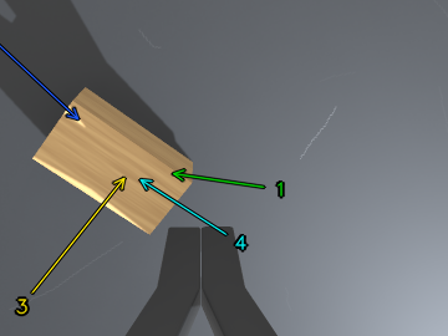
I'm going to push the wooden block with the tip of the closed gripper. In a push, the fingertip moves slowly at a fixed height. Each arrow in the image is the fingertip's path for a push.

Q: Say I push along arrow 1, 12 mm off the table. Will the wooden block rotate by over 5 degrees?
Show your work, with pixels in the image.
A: The push goes from (263, 187) to (173, 173).
In the image, it goes mostly left.
The center of mass is at (117, 160). Projected to the push's height, it's at (115, 165).
The push's line passes through the center of mass.
Pushing left, through the center of mass, slides it with almost no turn.
Answer: No.
